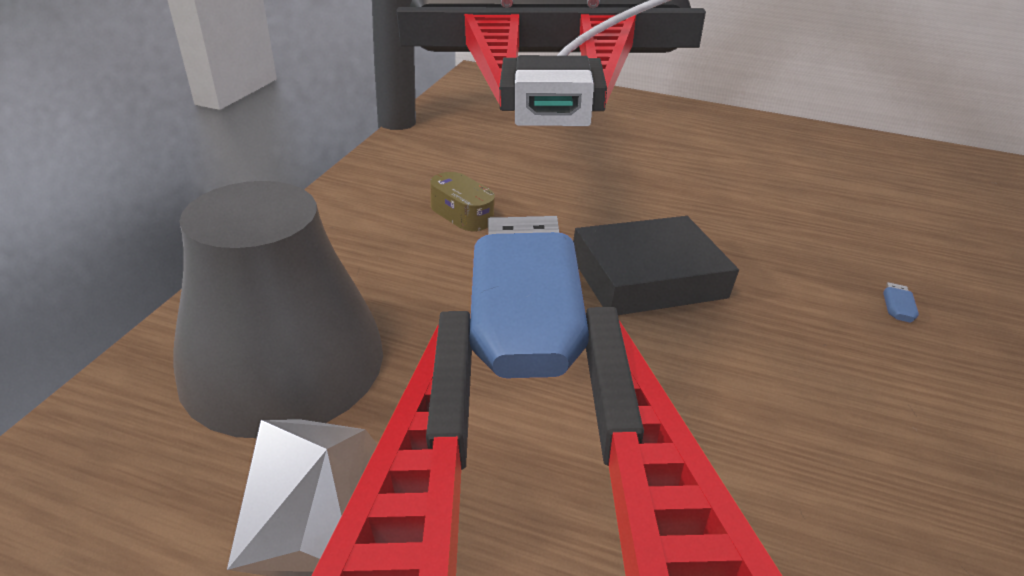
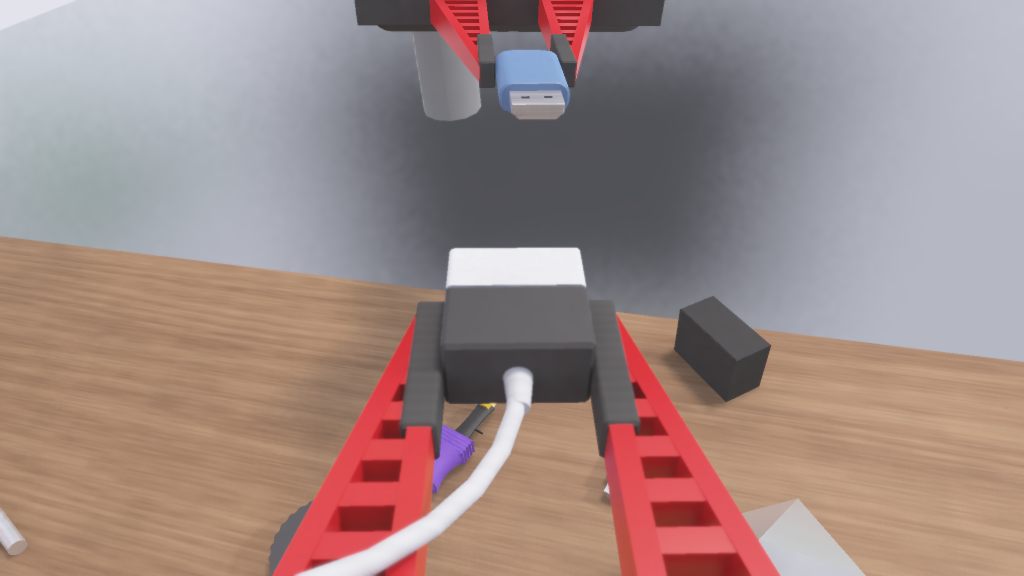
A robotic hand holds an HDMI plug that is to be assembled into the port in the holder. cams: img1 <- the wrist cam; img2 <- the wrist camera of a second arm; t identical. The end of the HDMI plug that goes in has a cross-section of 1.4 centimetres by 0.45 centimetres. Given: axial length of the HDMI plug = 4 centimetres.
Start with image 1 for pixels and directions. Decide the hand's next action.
Tilt the HDMI plug's tail end 3 deg to the left, pivoting on its leading end. Shift the HDMI plug 8 mm to the right and 2 mm further from the camera. Then push it straight in.
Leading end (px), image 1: x=522, y=225
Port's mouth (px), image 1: x=553, y=104
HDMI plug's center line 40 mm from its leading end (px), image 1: x=530, y=364
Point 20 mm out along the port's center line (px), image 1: x=554, y=133
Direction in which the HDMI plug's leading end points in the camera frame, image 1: [-0.02, -0.62, 0.78]
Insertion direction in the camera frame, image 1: [0.03, -0.62, 0.78]
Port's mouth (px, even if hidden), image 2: x=514, y=278
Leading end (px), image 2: x=538, y=111
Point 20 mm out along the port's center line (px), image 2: x=512, y=217
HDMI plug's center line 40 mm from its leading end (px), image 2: x=525, y=59
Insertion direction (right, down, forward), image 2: [0.02, 0.63, -0.77]
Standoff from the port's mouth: 68 mm
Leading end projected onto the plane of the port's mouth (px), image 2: x=557, y=270
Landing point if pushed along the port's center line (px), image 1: x=527, y=98

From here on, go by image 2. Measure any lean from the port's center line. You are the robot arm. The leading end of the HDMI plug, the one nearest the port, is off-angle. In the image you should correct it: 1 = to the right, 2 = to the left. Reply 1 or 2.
2
